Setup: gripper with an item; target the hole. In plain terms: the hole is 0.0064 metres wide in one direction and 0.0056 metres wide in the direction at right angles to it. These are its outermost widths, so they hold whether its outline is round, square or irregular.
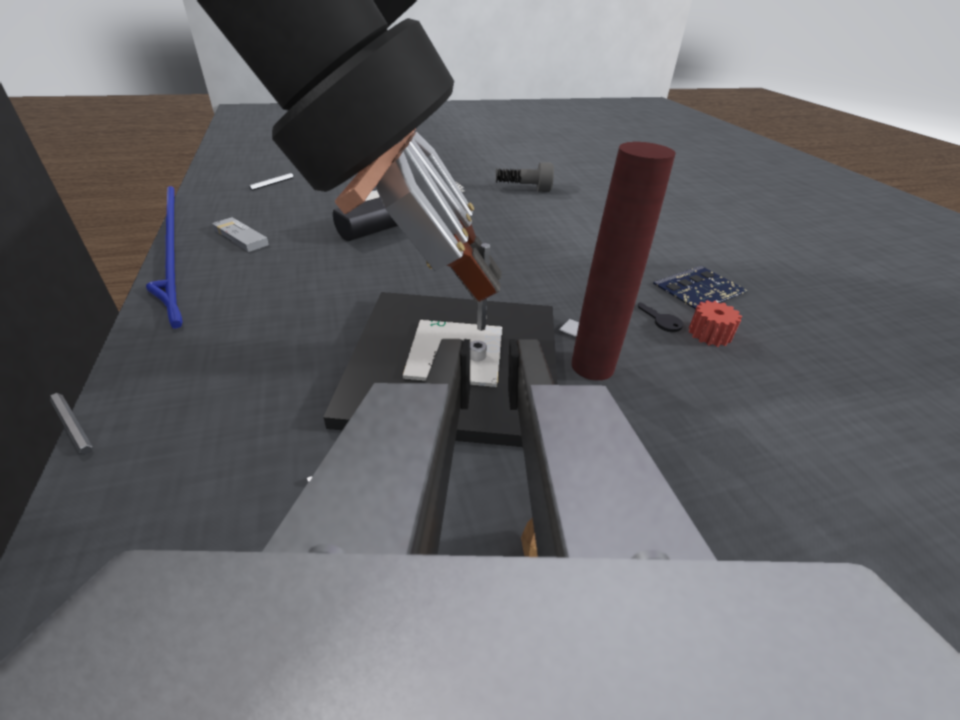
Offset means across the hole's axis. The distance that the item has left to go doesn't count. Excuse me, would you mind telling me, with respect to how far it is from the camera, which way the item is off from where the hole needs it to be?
Too far from the camera

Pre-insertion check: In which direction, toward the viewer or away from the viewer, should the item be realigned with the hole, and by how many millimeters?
Toward the viewer, 1.7 mm

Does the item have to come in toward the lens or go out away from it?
in

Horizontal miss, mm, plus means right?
1.5 mm
